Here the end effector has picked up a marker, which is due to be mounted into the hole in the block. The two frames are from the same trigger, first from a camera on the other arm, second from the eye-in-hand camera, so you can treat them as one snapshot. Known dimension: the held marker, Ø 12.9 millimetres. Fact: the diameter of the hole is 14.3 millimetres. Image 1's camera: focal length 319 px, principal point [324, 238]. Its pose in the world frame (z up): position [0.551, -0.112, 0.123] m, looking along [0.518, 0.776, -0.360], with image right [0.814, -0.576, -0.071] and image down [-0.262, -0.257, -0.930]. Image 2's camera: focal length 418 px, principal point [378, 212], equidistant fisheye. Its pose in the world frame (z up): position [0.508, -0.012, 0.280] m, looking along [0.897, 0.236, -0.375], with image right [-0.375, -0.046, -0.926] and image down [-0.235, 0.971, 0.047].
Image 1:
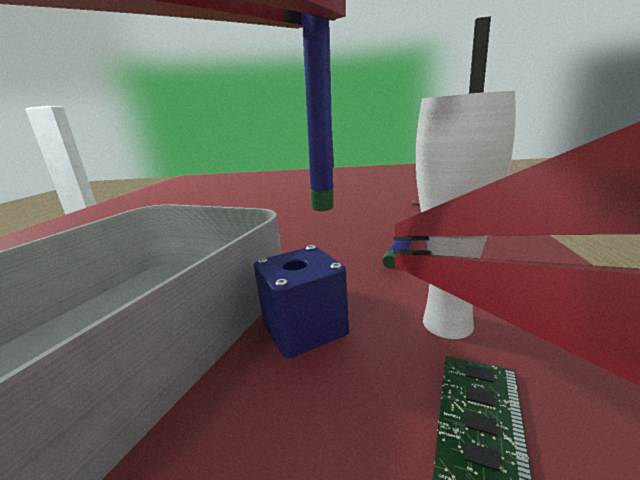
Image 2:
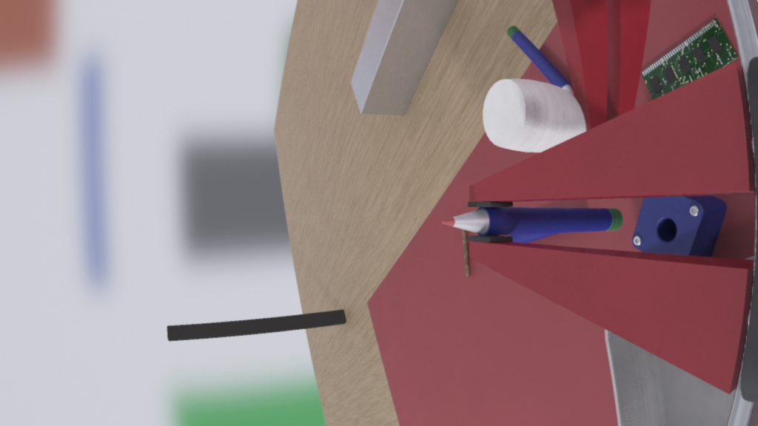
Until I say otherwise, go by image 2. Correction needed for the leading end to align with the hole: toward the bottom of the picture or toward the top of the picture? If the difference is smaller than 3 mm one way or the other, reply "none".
down

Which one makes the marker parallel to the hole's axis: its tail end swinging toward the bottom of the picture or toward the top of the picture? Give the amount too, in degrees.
down, 3°

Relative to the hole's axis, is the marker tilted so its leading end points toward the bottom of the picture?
yes

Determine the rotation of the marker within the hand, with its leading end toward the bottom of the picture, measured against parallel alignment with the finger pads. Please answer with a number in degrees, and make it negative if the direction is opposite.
0

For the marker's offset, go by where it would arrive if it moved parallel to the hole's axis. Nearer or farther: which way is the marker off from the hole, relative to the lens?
Farther

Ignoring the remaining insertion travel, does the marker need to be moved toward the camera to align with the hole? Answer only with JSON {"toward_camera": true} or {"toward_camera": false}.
{"toward_camera": true}

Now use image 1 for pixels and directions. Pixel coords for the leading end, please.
[322, 208]

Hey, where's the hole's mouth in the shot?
[294, 264]

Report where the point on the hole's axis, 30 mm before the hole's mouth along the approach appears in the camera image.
[289, 215]

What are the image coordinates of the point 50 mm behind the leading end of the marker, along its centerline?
[319, 115]

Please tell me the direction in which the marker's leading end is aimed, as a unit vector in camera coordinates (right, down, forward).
[0.03, 0.92, 0.39]

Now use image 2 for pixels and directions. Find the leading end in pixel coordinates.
[615, 219]

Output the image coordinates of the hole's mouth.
[666, 229]

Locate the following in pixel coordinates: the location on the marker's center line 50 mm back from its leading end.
[558, 220]

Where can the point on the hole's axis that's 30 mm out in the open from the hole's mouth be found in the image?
[641, 234]

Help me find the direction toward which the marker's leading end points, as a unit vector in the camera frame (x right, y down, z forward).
[0.93, 0.00, 0.37]

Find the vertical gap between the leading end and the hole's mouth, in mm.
30 mm

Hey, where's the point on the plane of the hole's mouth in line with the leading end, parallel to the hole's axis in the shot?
[641, 216]

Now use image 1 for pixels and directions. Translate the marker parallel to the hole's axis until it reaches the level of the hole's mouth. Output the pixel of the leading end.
[326, 255]

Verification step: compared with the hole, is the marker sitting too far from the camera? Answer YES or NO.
YES

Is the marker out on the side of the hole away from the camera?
Yes
